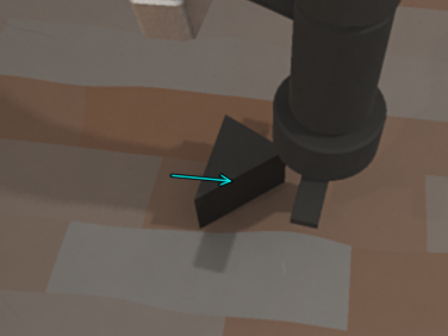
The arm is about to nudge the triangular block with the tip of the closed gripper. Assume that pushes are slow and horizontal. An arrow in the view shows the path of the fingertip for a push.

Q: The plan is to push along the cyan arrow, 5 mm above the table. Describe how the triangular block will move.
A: It slides along with almost no turn.
